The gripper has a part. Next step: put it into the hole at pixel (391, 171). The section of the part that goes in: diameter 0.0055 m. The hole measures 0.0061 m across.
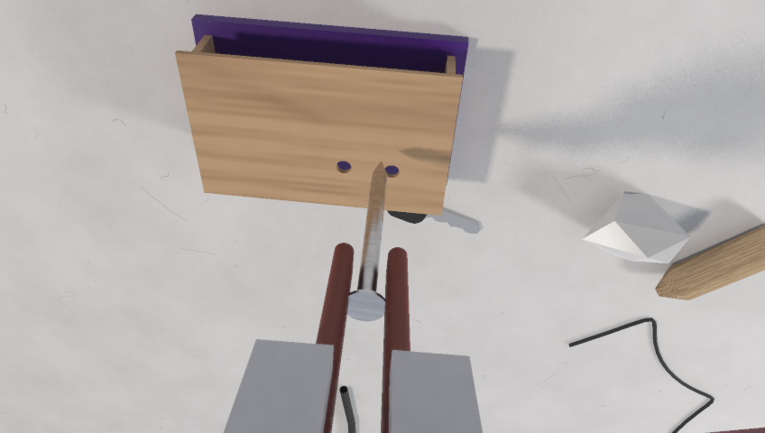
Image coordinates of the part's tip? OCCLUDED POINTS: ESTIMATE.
(381, 162)
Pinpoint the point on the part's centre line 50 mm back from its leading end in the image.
(370, 259)
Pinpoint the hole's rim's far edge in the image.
(390, 177)
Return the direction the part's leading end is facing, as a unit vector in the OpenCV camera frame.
[0.06, -0.65, 0.76]
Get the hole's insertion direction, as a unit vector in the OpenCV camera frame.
[0.09, -0.65, 0.75]
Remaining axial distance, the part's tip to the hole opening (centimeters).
0.93 cm
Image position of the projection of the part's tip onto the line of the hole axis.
(389, 186)
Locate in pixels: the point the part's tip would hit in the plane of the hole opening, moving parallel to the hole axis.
(383, 147)
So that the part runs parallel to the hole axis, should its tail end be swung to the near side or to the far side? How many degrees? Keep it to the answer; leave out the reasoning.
far side, 0.6°
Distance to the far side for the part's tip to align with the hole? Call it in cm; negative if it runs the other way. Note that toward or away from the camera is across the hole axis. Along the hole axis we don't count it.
+1.05
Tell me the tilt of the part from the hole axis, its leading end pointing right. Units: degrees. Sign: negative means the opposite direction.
-1.7
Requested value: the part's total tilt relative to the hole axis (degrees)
1.8°
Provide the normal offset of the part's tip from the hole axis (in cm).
1.14 cm
